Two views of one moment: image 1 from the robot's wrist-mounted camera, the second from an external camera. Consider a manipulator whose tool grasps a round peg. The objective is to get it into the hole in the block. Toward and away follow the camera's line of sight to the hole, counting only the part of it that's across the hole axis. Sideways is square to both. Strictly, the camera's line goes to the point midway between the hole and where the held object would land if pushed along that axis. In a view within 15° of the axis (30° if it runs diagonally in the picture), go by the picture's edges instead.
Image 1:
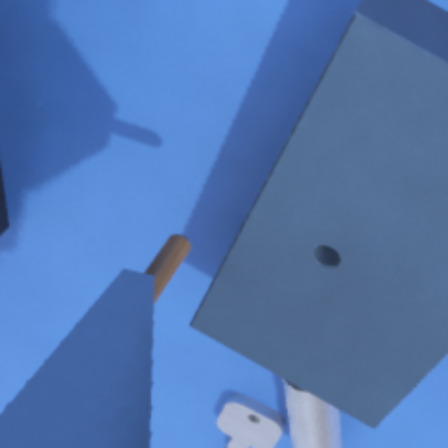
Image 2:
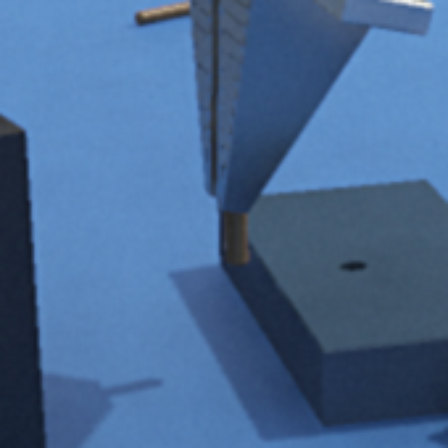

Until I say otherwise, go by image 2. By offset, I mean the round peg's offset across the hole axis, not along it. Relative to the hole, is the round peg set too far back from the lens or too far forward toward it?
Too far forward toward the lens, 16 mm.

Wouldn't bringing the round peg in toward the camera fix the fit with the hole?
No

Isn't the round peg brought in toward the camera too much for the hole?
Yes

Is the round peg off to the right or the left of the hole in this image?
The left

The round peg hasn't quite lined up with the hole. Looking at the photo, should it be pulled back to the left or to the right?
It should be pulled back to the right.

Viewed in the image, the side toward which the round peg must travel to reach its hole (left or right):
Right
